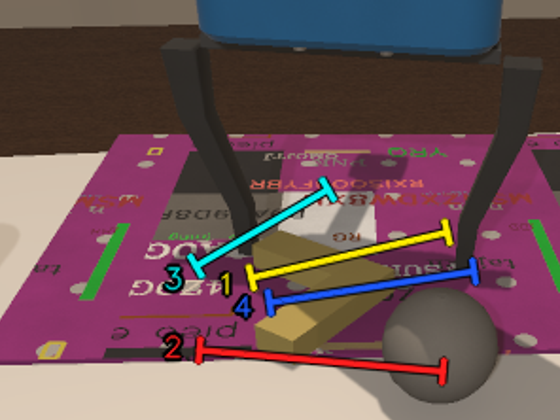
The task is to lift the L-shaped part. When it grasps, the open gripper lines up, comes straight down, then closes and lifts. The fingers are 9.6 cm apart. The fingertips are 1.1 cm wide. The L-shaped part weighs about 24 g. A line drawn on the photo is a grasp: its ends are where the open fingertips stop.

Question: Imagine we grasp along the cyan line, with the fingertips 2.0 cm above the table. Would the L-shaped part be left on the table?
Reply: Yes
